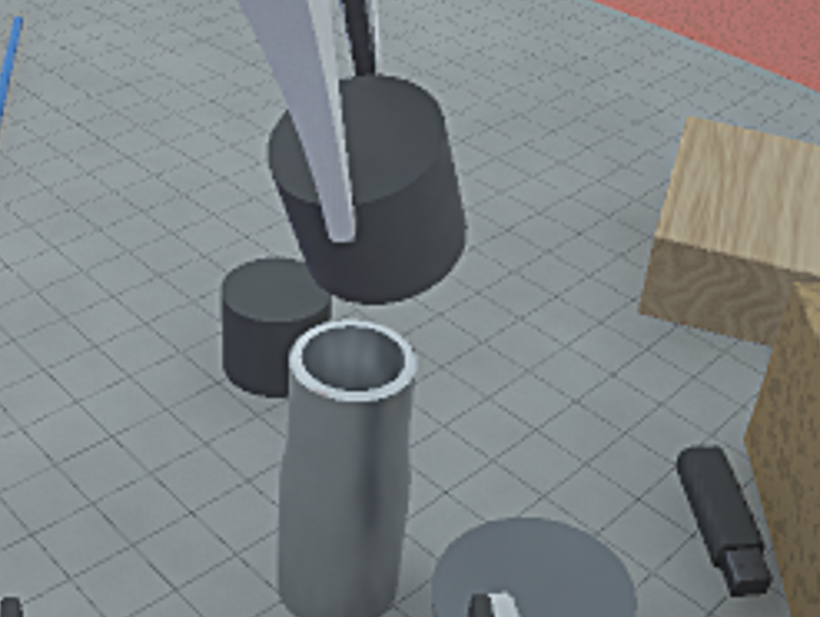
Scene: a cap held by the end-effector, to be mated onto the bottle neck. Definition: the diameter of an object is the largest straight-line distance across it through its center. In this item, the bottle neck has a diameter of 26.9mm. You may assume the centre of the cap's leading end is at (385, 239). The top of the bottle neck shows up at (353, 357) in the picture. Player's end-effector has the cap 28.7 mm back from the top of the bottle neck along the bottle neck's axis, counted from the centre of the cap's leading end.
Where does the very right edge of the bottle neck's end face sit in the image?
(414, 361)
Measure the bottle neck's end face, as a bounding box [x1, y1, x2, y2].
[292, 320, 414, 397]
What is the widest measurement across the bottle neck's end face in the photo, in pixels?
122
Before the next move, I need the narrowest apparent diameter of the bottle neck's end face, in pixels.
77
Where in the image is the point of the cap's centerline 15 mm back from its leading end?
(370, 187)
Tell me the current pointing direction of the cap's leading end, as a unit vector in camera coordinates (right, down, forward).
[0.30, 0.65, 0.70]
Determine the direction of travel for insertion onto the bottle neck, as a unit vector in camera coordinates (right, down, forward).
[0.03, 0.85, 0.53]
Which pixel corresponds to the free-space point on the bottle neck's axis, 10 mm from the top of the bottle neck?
(355, 319)
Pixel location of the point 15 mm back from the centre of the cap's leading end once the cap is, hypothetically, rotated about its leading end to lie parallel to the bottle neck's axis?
(389, 172)
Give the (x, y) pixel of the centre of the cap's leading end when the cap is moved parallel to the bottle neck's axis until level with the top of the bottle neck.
(376, 353)
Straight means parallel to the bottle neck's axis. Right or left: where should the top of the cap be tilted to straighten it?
right
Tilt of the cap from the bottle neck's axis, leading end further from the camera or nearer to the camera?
Further
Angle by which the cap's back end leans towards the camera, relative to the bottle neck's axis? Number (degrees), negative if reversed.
+17
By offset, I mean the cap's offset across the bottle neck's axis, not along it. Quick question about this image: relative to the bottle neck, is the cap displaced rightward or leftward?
It's displaced rightward.
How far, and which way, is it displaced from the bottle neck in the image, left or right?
5 mm right
